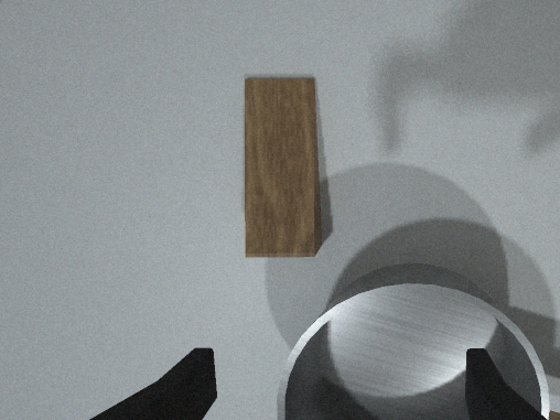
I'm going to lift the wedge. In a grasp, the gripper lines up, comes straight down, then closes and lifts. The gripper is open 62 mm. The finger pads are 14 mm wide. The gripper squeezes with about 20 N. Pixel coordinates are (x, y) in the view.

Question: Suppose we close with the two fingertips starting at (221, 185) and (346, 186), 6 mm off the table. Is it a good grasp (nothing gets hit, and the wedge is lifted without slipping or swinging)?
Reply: Yes.
